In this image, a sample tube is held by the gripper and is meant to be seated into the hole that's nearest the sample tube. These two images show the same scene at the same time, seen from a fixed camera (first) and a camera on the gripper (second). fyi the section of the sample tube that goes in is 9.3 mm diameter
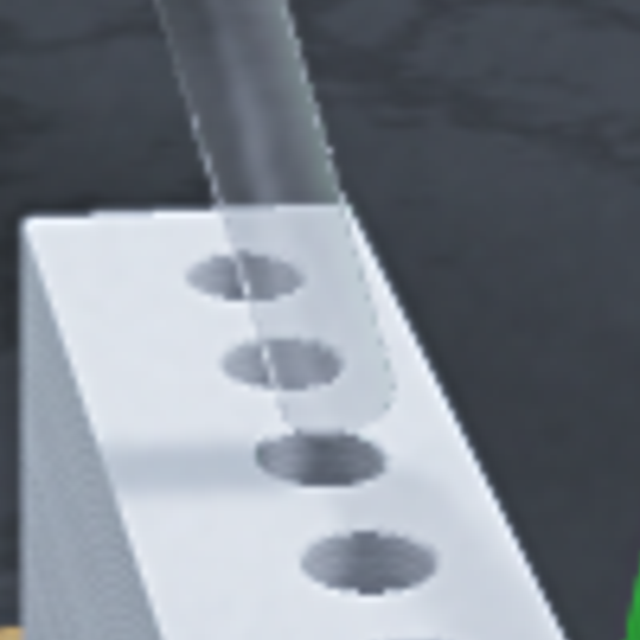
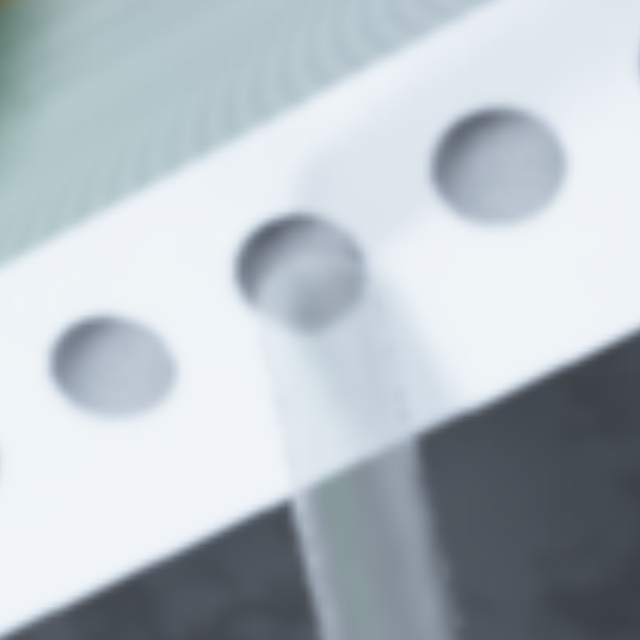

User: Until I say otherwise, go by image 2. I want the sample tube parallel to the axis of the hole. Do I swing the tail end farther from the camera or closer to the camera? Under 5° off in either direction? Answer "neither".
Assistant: Closer
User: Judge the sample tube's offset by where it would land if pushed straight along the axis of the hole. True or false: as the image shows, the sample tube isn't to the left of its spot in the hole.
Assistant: True
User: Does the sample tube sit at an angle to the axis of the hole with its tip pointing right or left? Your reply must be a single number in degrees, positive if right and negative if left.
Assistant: -11
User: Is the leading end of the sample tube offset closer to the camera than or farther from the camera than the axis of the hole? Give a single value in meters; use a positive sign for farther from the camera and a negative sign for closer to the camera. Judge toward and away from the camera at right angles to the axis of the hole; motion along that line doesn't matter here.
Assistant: -0.0018
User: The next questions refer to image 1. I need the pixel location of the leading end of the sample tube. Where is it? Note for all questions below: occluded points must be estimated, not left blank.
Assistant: (341, 407)
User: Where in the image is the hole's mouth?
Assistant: (323, 455)
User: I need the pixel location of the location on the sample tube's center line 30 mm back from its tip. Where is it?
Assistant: (243, 78)
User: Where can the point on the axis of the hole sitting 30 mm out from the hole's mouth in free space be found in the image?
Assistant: (335, 105)
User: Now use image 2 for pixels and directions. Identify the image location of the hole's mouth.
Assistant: (300, 274)
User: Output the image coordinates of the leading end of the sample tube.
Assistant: (314, 294)
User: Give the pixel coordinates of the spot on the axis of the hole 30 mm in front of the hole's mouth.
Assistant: (293, 531)
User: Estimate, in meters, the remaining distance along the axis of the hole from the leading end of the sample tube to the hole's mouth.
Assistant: 0.0051 m
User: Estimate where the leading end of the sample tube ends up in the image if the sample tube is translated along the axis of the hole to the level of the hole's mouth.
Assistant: (315, 254)
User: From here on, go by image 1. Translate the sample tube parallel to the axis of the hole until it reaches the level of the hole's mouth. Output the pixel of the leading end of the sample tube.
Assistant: (339, 465)
